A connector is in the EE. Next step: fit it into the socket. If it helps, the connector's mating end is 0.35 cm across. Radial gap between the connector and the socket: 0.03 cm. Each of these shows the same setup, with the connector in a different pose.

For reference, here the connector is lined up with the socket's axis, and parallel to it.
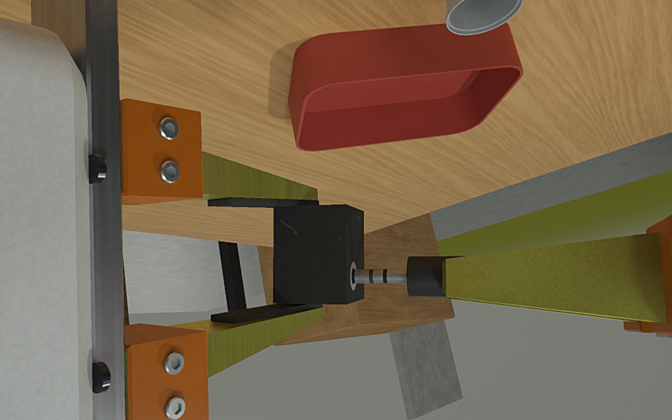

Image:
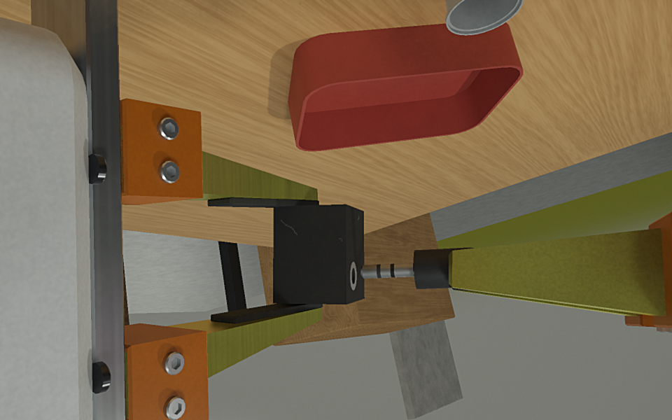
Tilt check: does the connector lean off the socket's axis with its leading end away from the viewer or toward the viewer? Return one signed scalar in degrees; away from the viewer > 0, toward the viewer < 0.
-1
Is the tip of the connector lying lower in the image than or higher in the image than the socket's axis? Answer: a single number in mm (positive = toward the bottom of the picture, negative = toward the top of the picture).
-1
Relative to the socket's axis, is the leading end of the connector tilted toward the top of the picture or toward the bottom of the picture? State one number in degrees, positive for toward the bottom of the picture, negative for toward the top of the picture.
3
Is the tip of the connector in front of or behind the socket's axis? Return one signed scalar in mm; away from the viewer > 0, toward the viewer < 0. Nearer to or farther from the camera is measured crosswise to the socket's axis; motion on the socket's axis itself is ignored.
4
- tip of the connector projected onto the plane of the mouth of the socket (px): [356, 271]
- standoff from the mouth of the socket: 1 mm

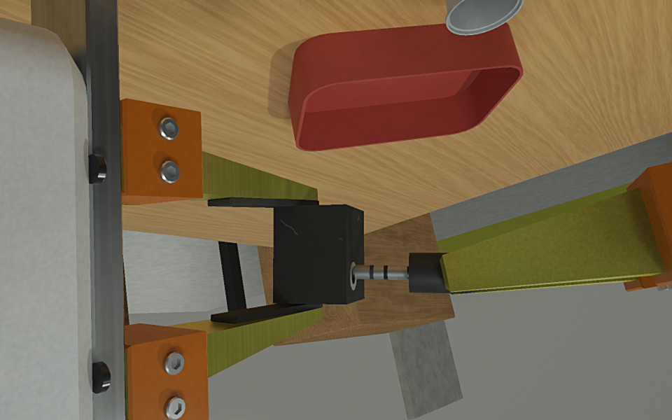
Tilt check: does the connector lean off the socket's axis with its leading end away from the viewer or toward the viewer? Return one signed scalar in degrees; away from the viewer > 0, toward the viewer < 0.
-5
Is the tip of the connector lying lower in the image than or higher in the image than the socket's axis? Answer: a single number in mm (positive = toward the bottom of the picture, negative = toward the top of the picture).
-1
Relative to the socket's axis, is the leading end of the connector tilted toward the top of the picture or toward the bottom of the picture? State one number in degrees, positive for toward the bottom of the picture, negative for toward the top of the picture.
0
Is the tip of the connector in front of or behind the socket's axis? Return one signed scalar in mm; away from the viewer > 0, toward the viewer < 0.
-1
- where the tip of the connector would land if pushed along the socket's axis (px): [352, 272]
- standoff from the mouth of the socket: 0 mm

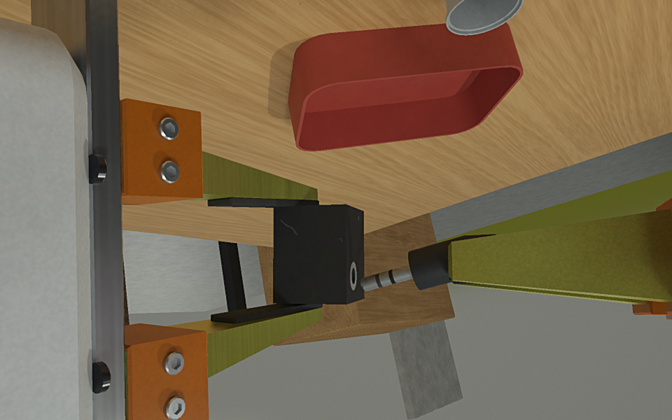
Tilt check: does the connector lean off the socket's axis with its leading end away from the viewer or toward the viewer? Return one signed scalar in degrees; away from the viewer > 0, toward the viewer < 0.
6
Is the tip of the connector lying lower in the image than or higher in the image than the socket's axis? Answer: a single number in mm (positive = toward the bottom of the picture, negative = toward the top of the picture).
2
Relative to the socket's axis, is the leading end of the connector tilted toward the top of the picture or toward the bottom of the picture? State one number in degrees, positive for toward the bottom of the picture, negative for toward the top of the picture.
15
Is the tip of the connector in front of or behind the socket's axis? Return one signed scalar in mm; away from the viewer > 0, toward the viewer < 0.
0
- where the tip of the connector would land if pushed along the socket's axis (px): [353, 284]
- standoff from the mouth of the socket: 2 mm

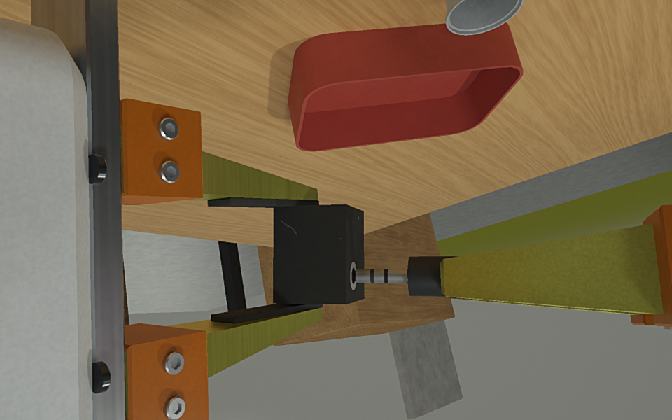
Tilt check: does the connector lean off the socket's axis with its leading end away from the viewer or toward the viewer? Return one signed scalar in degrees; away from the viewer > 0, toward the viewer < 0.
-1
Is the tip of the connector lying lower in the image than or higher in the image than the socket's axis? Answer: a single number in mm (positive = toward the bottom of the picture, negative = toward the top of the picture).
0
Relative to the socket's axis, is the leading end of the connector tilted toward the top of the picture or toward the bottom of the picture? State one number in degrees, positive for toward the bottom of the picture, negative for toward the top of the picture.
0
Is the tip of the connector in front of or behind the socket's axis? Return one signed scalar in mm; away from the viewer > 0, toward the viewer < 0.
1
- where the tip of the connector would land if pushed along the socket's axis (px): [354, 275]
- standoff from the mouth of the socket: 0 mm

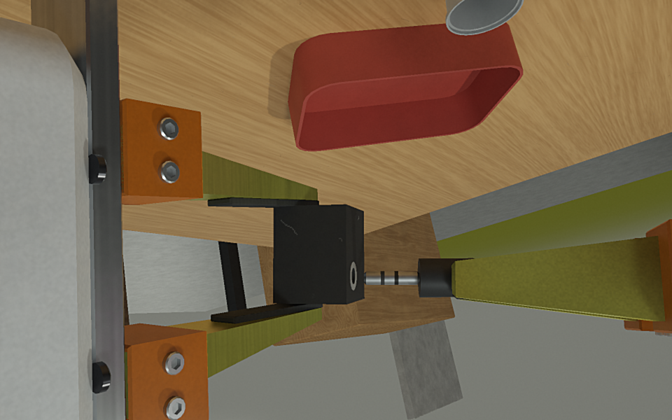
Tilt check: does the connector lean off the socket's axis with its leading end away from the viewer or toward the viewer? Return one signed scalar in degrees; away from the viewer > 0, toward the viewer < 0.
-11
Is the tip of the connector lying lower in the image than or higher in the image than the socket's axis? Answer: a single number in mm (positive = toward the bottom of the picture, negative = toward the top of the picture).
1
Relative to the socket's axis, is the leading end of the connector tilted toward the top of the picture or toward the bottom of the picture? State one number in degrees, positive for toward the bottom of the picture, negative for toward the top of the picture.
0
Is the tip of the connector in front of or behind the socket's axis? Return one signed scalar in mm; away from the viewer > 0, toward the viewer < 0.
3
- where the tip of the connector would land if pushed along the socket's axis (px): [355, 278]
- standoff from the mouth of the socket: 2 mm

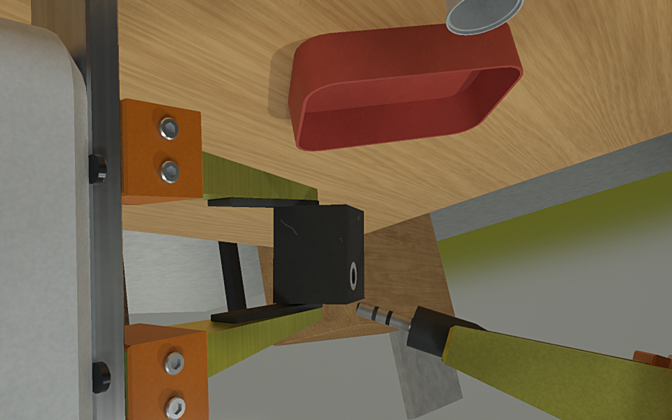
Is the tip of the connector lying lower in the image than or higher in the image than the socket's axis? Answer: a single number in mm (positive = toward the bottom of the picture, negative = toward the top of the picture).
8
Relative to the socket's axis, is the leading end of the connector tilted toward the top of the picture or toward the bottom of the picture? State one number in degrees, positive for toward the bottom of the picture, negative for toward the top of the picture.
-17
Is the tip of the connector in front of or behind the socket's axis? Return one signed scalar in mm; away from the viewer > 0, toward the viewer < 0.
-4
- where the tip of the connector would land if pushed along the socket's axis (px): [349, 307]
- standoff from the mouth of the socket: 2 mm

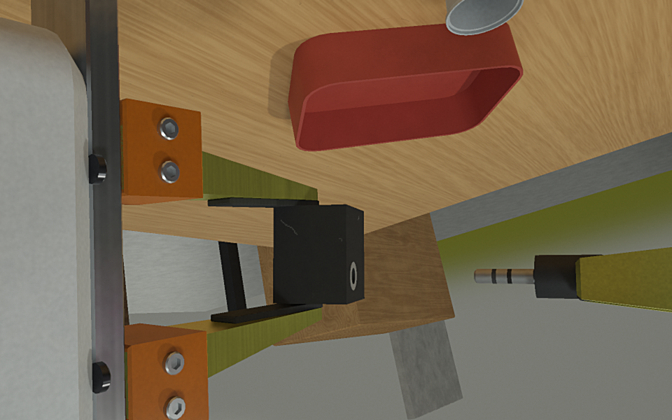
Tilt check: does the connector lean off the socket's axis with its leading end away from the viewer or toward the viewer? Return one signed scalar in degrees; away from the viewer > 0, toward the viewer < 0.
10
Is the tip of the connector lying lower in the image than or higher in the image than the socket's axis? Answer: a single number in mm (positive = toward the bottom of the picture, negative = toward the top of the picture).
0
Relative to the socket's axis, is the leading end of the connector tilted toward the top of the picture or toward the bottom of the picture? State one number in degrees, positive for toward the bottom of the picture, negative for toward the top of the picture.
0
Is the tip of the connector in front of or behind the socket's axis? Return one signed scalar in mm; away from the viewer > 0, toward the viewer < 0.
0
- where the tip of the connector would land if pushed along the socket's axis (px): [353, 275]
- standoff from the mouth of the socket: 30 mm
